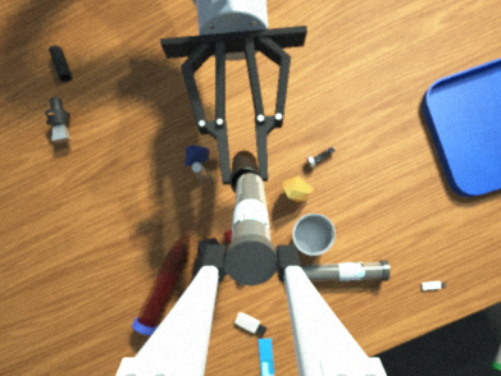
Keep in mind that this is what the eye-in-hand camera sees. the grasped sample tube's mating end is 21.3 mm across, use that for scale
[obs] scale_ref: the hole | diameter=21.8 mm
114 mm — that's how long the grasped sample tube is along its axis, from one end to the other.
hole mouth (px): [245, 182]
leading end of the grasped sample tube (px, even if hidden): [250, 186]
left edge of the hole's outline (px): [231, 183]
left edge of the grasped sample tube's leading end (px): [237, 186]
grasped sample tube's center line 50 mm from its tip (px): [250, 211]
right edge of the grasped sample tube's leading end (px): [262, 185]
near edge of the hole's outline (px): [244, 169]
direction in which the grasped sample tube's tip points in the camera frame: [-0.01, -0.52, 0.86]
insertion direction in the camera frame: [-0.03, -0.49, 0.87]
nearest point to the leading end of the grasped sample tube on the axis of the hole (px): [245, 186]
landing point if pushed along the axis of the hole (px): [249, 182]

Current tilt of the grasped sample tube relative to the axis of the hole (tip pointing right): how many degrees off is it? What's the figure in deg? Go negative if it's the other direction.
1

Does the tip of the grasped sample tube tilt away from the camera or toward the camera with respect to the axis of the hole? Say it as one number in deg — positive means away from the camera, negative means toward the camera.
-2
